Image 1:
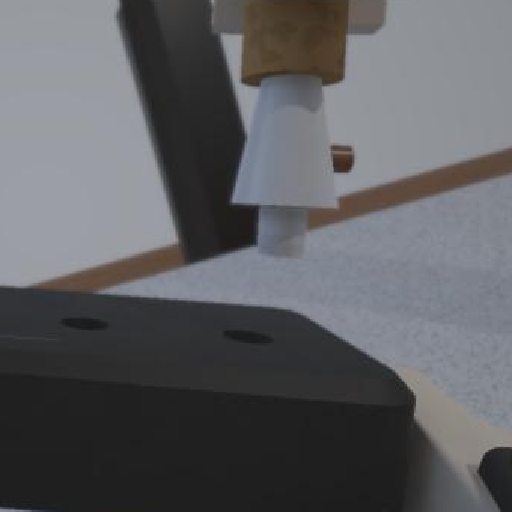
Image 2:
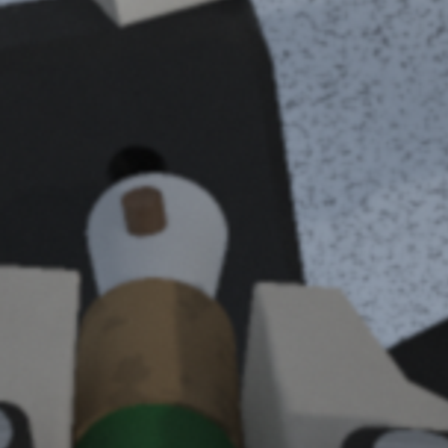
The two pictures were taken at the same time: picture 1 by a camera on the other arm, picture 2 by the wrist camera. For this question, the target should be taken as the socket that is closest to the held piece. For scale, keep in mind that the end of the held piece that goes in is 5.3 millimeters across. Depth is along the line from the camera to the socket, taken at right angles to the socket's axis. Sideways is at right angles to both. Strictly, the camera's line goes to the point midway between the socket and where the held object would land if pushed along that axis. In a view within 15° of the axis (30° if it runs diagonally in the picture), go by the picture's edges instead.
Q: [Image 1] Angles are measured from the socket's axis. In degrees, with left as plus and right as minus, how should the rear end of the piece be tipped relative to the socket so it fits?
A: -1.9°
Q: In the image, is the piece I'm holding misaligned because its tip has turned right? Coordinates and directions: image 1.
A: Yes
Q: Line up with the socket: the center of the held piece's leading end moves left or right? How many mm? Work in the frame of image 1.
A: Left, 3 mm
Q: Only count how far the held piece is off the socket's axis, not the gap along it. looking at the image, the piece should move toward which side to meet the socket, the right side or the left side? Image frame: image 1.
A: the left side
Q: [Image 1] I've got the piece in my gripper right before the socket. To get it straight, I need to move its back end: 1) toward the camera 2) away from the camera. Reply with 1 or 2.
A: 1
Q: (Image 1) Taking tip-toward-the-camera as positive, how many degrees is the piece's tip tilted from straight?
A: 1.8 degrees
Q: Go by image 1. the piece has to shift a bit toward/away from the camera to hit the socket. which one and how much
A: away, 1 mm
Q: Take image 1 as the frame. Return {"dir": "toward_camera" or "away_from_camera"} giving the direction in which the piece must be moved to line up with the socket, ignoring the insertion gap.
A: {"dir": "away_from_camera"}
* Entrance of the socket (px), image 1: [246, 336]
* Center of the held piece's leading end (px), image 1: [280, 255]
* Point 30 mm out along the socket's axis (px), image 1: [270, 90]
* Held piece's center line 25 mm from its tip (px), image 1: [293, 43]
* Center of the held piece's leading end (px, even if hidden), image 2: [156, 200]
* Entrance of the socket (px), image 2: [137, 173]
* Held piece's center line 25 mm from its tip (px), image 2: [156, 382]
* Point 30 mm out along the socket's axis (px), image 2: [144, 357]
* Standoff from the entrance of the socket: 11 mm
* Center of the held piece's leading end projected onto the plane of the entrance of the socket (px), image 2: [153, 148]
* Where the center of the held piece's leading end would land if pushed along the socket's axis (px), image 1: [271, 342]
